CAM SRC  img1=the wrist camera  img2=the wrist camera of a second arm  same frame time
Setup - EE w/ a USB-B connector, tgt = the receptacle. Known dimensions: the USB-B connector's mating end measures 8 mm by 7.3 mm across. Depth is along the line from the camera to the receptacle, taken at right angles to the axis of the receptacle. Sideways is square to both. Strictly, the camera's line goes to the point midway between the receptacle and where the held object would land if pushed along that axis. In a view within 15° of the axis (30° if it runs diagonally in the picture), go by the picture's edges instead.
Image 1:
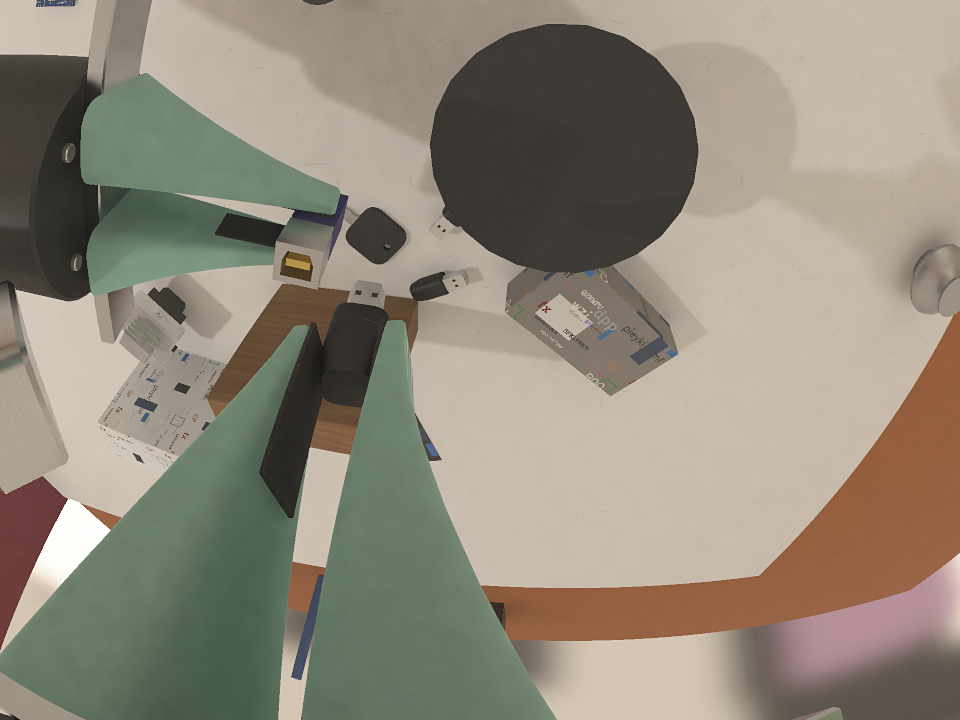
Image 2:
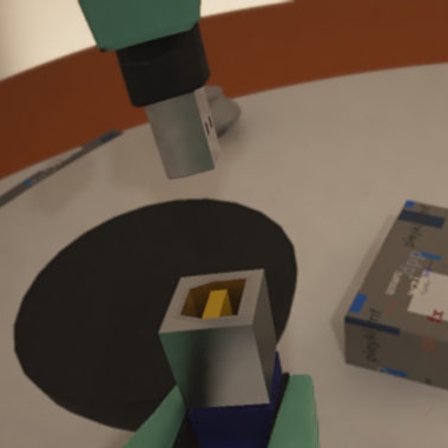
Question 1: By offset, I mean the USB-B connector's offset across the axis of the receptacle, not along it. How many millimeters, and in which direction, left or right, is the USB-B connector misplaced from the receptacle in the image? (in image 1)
18 mm, right
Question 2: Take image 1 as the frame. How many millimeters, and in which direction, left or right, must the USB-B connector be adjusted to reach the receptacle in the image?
18 mm, left
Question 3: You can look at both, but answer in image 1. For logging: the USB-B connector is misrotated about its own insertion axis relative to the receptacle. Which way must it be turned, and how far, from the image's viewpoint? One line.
clockwise 6 degrees
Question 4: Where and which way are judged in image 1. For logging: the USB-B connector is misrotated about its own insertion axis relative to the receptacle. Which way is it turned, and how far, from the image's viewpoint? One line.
counterclockwise 6 degrees
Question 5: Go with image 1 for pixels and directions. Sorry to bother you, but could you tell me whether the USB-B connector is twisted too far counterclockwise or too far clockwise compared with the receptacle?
Counterclockwise
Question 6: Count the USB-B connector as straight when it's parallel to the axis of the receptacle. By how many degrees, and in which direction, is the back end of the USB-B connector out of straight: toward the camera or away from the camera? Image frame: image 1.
6°, toward the camera
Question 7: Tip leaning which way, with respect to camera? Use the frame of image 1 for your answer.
Away from the camera.
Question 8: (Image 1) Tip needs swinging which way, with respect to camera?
Toward the camera.
